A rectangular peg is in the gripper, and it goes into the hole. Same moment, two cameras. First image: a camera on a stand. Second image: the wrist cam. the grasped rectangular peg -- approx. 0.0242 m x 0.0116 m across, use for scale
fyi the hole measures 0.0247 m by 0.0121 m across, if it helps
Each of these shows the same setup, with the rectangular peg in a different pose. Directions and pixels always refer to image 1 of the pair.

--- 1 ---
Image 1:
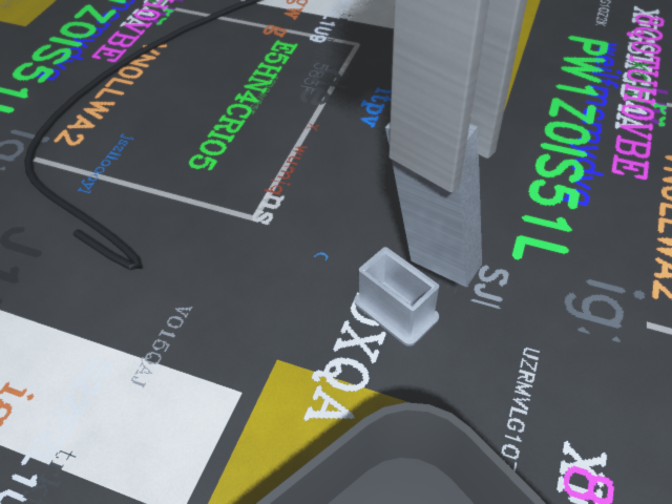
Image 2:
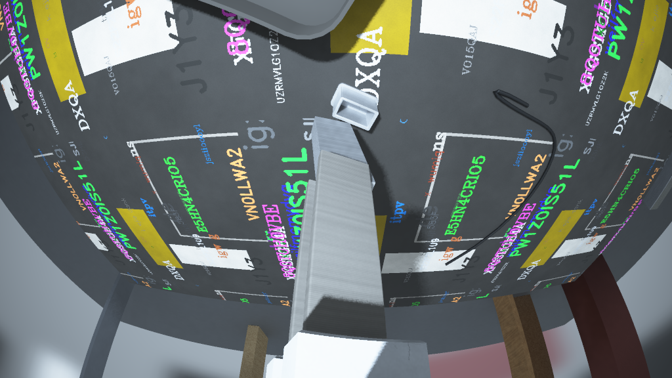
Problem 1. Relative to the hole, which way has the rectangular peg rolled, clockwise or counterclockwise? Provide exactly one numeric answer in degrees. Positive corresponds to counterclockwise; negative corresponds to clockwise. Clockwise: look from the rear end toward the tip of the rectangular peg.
8

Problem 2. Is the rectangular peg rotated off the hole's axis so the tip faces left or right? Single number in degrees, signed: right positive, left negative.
9

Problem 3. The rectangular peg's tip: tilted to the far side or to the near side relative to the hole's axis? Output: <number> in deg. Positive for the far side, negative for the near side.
5

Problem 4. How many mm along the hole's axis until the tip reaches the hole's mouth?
12.7 mm

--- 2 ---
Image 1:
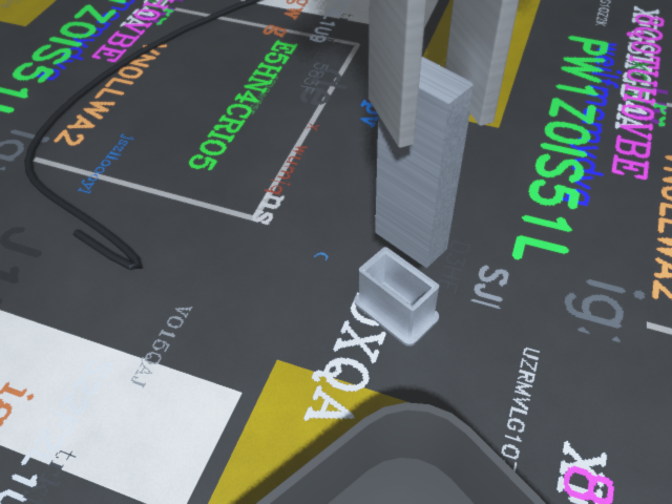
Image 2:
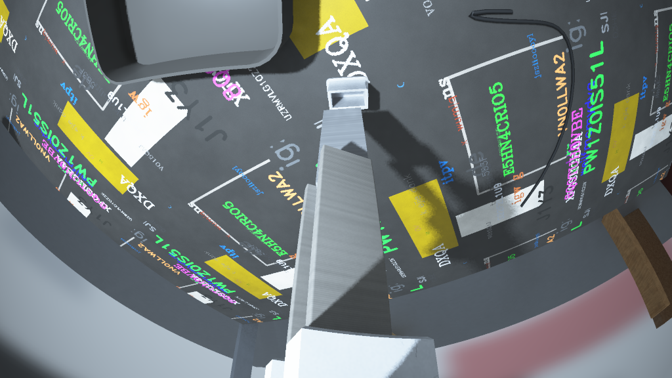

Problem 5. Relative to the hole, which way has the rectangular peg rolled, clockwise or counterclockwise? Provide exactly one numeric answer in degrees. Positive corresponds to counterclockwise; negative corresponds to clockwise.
1

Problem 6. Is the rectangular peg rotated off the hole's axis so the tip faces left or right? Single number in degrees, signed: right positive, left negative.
0

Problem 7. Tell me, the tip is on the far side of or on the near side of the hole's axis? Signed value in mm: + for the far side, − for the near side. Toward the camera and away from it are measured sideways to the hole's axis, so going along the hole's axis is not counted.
-2.6

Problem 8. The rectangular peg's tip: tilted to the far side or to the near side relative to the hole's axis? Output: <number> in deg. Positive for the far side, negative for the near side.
0

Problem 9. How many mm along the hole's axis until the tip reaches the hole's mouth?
27.0 mm

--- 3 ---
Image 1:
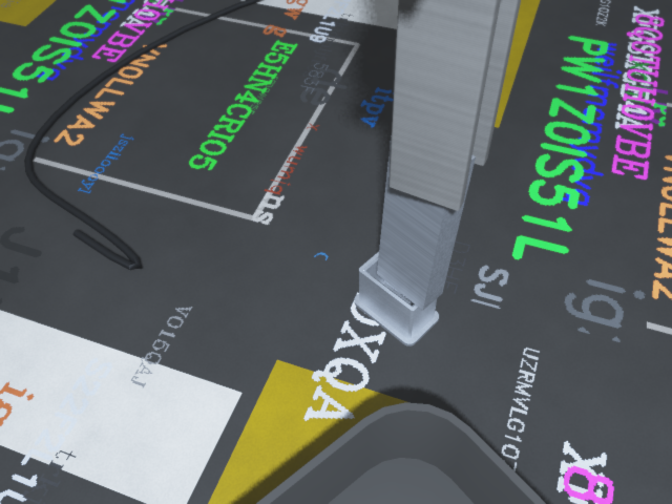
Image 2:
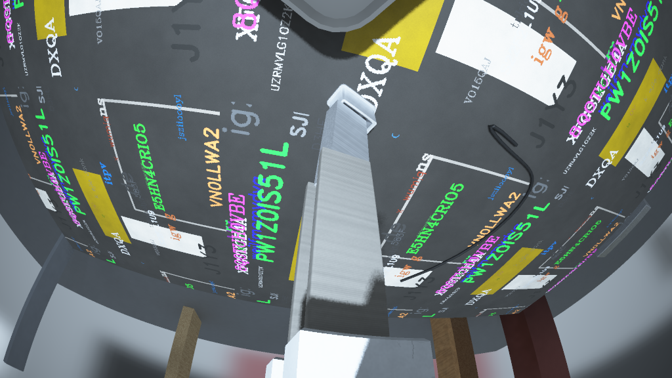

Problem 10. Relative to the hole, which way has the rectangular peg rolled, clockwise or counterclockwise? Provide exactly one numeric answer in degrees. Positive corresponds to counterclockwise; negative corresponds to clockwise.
-1

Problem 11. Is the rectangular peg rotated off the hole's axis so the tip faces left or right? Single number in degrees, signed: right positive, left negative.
-2

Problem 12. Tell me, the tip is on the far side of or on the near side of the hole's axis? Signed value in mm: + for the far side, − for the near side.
-3.4

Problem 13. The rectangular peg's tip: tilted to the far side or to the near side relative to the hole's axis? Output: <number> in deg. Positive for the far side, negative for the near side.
-1

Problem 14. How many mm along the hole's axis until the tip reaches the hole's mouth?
1.4 mm

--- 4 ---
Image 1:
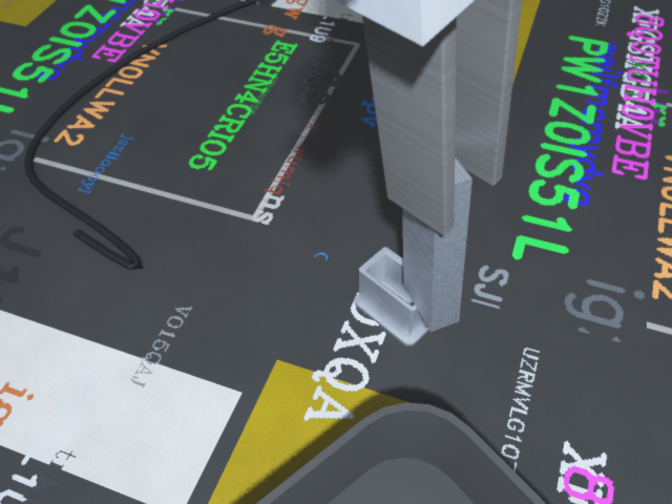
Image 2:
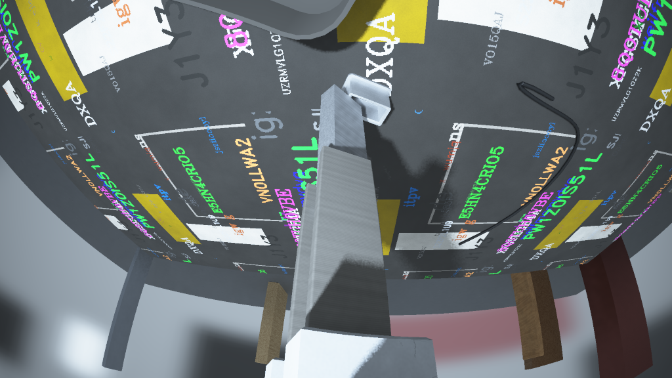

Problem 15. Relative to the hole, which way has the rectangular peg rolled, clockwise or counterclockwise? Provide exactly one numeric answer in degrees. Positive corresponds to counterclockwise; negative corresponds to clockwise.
-25

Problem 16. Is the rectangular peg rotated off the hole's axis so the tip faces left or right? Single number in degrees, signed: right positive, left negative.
4

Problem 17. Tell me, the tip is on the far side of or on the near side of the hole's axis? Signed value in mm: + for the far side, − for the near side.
-11.0

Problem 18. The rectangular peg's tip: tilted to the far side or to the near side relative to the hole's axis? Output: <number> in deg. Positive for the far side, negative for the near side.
-2

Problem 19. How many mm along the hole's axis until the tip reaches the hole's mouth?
1.2 mm

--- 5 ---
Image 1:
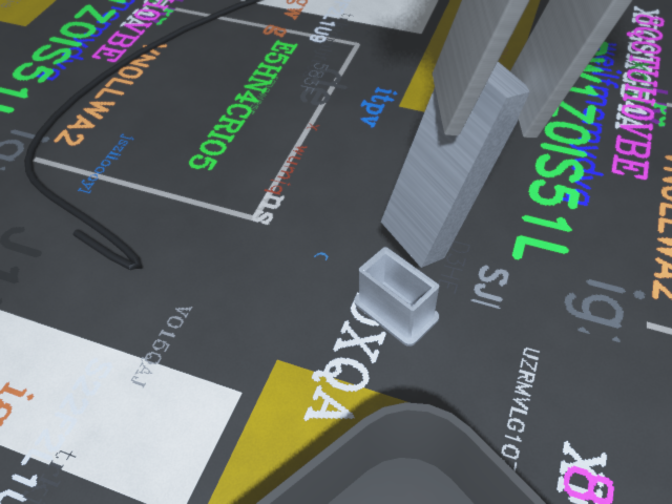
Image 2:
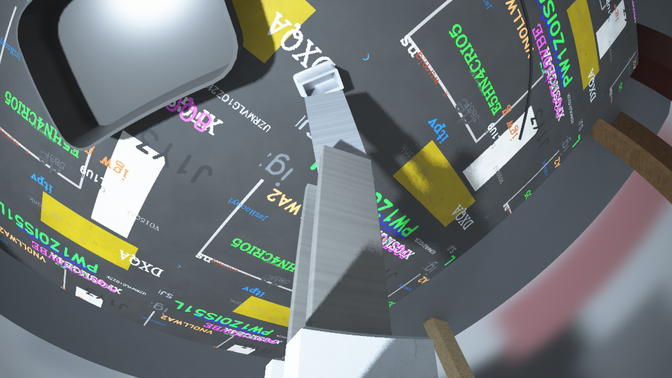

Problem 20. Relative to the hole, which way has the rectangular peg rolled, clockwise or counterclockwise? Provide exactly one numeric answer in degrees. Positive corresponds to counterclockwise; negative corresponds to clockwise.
-11

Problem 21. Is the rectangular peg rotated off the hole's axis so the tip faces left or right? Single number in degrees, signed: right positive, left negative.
-14

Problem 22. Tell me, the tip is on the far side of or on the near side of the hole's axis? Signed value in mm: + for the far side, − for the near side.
-1.1

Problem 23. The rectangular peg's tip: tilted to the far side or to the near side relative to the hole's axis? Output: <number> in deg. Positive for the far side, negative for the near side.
-7

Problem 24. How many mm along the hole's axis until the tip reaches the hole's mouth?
25.9 mm
